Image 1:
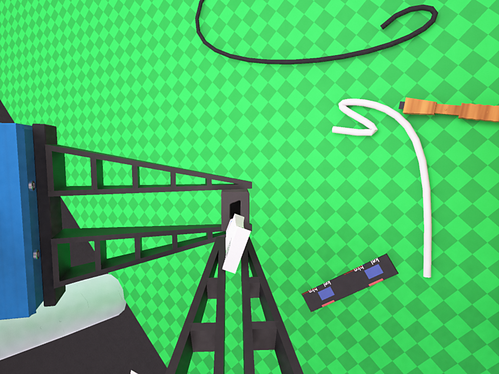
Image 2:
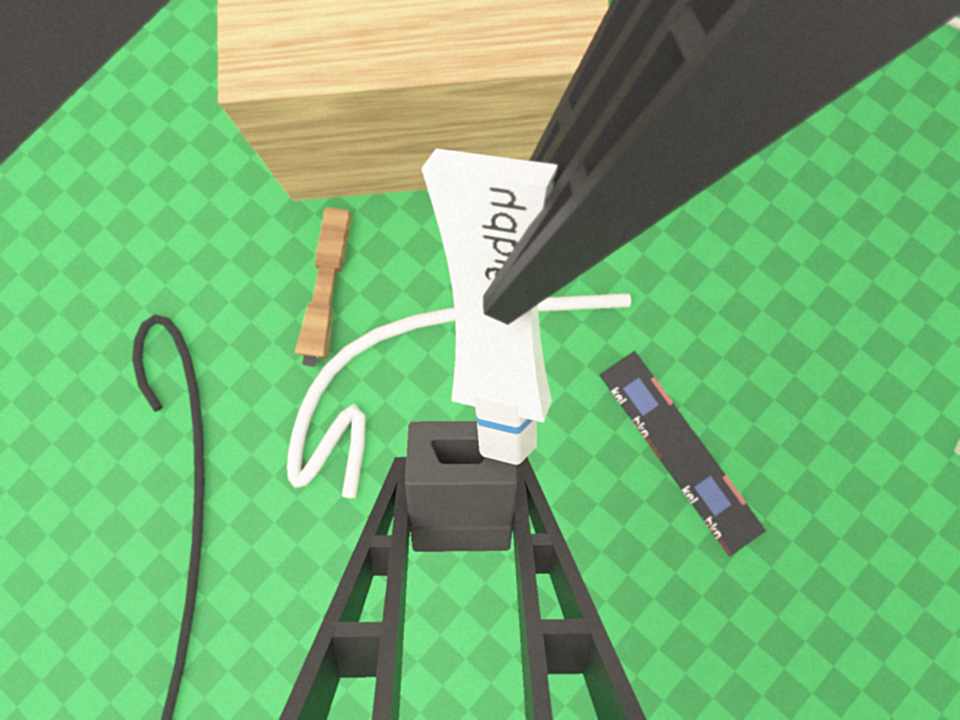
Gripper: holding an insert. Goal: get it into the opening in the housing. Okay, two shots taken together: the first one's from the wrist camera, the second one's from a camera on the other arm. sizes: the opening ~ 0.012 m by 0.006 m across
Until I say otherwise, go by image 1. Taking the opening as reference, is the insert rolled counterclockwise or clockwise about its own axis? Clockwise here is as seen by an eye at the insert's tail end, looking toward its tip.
Clockwise

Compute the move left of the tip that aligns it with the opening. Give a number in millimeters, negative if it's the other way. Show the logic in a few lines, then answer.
Tip at (233, 227), opening at (235, 211)
Gap along the axis ≈ 2.0 mm
Pushed straight in, it lands at (233, 226)
Its miss has a component of 2.4 px left
Scale that way ≈ 1.82 px/mm
Offset = 2.4 / 1.82 = 1.3 mm
Answer: -1.3

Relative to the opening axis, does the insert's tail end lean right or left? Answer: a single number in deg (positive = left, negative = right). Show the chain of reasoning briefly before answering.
Tip at (233, 227)
50 mm back along its center line: (235, 244)
If it were straight, that would be at (234, 252)
The difference has a component of 1.3 px right
At about 2.42 px/mm, that's 1.3 / 2.42 = 0.5 mm
Its tail end leans asin(0.5 / 50) = 1° that way, so its tip points left
Answer: -1

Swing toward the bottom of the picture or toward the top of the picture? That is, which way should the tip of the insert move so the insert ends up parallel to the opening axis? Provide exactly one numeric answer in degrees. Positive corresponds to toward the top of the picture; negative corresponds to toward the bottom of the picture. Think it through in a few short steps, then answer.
Tip at (233, 227)
50 mm back along its center line: (235, 244)
If it were straight, that would be at (234, 252)
The difference has a component of 8.6 px toward the top of the picture
At about 2.36 px/mm, that's 8.6 / 2.36 = 3.6 mm
Its tail end leans asin(3.6 / 50) = 4° that way, so its tip points toward the bottom of the picture
Answer: 4

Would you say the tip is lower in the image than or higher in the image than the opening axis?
Lower
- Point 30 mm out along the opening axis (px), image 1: (236, 222)
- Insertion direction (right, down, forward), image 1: [-0.05, -0.10, 0.99]
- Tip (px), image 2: (504, 449)
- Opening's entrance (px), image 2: (461, 450)
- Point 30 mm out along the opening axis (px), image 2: (460, 343)
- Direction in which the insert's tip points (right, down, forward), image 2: [0.06, 0.70, 0.72]
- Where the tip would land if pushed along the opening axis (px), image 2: (503, 455)

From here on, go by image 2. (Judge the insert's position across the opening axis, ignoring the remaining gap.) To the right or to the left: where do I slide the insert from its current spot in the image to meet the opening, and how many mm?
To the left, 8.4 mm

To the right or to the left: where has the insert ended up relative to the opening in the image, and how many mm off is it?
To the right, 8.4 mm
